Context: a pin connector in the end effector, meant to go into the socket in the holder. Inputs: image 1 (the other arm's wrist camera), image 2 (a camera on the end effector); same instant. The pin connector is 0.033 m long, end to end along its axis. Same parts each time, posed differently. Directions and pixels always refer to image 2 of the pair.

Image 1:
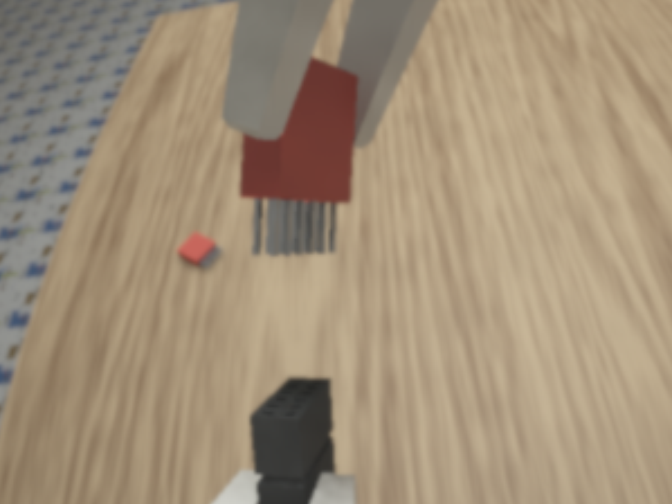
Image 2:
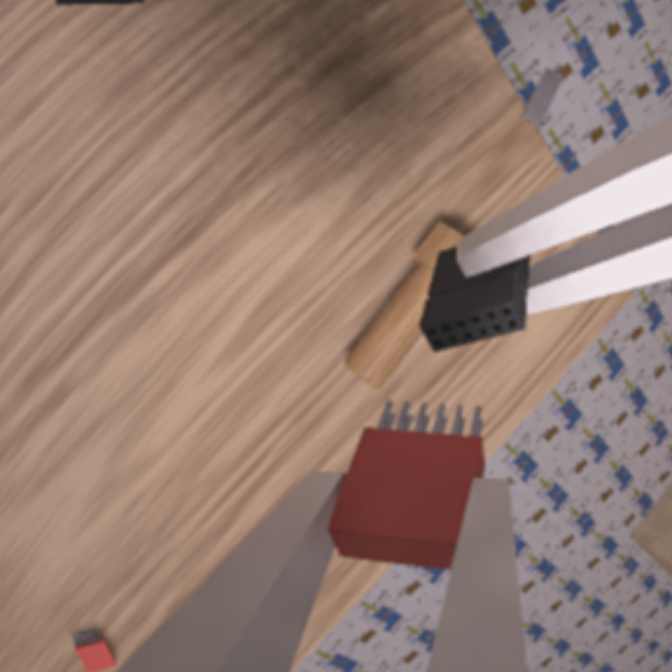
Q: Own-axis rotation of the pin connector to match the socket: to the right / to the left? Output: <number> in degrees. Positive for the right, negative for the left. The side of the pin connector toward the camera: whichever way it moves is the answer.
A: -18
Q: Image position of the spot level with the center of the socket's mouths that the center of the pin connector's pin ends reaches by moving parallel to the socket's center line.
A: [449, 334]

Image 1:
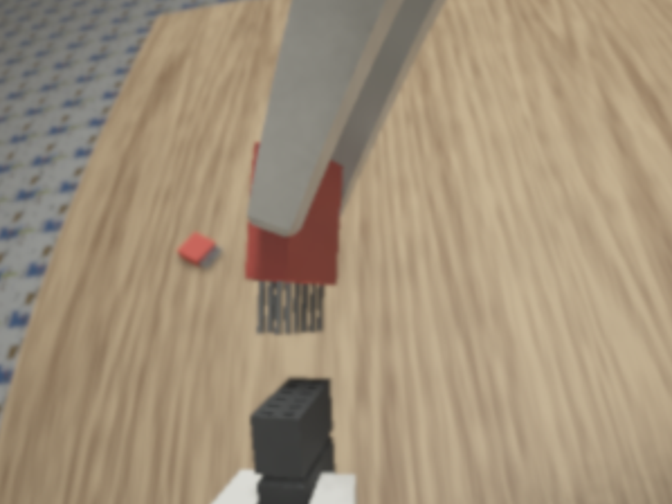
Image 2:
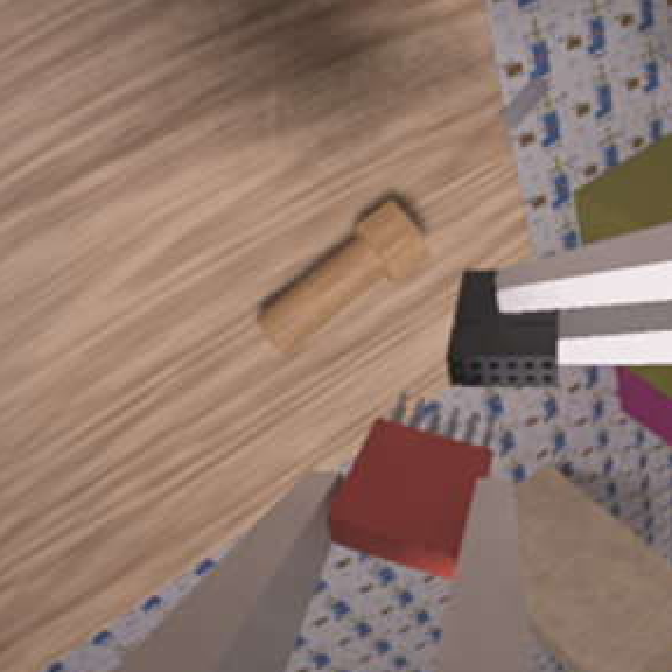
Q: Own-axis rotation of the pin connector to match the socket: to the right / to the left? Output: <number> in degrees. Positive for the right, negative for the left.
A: -10
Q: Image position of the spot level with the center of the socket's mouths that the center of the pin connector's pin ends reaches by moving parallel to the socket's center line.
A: [453, 382]
